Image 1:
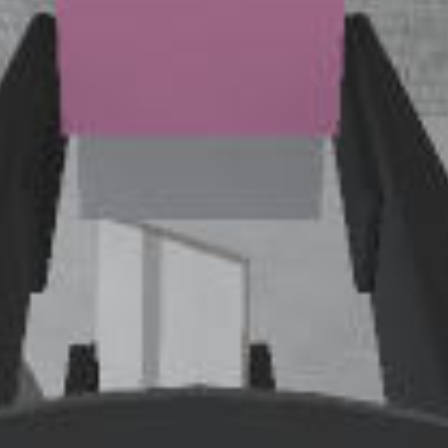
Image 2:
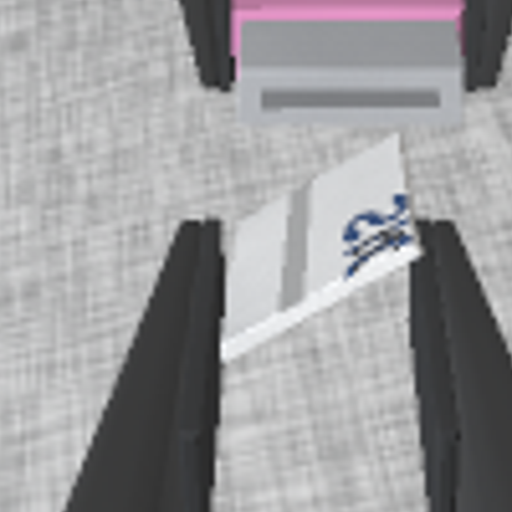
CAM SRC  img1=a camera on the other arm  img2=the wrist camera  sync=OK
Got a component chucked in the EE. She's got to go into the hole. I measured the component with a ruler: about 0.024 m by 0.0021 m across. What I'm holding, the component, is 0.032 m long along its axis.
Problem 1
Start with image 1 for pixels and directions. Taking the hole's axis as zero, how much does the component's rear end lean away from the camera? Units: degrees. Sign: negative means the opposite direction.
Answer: -15
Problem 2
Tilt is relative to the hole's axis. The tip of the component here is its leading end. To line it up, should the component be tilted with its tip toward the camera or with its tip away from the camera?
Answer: Tilt it 15° with its tip toward the camera.
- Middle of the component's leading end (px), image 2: (322, 183)
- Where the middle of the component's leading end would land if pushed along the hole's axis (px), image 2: (321, 130)
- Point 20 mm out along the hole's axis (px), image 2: (354, 191)
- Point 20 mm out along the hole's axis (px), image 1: (200, 311)
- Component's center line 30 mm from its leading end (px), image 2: (318, 293)
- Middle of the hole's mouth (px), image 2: (350, 99)
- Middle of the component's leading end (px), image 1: (172, 235)
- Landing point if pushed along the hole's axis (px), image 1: (171, 167)
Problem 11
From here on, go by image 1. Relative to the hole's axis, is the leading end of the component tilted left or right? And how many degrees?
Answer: Right, 1°
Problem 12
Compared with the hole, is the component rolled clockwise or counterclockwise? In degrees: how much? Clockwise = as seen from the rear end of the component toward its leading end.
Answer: Counterclockwise, 31°
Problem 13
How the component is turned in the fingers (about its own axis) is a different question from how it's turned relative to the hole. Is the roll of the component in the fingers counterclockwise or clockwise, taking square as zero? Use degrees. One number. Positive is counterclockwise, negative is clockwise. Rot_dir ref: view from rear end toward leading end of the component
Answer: 30
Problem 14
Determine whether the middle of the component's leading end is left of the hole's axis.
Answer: Yes
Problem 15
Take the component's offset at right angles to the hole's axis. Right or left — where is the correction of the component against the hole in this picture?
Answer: Right
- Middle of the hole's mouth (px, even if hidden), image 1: (200, 195)
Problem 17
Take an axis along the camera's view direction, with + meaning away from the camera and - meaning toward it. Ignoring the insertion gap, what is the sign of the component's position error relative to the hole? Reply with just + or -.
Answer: +
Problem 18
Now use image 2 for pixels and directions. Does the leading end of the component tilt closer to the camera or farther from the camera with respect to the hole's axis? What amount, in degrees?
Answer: Farther, 15°
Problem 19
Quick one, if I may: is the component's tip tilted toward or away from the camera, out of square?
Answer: Away
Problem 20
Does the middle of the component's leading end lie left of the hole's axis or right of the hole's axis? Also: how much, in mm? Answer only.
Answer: Left, 4.1 mm
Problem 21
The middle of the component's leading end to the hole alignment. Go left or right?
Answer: Right
